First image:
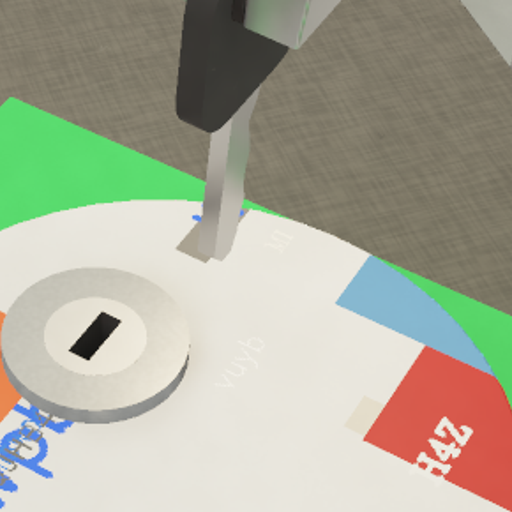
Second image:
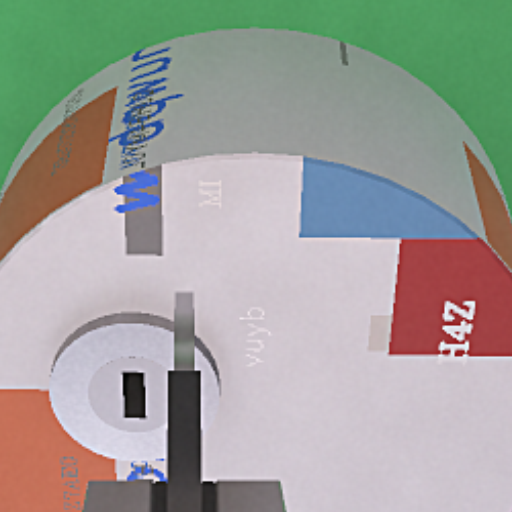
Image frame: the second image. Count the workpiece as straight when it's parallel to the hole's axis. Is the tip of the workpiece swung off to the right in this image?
No.
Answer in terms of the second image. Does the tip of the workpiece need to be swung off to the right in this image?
Yes.
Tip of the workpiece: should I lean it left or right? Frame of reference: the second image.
Right.
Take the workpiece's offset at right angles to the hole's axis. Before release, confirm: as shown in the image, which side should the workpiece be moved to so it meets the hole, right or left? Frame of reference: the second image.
Left
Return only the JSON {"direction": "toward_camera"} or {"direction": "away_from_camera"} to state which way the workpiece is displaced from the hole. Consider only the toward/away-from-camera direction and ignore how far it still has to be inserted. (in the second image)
{"direction": "toward_camera"}
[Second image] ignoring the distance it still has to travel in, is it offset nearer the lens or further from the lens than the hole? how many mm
nearer the lens, 19.5 mm
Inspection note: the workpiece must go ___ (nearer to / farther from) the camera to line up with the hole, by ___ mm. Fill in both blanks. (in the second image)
Farther from, 19.5 mm
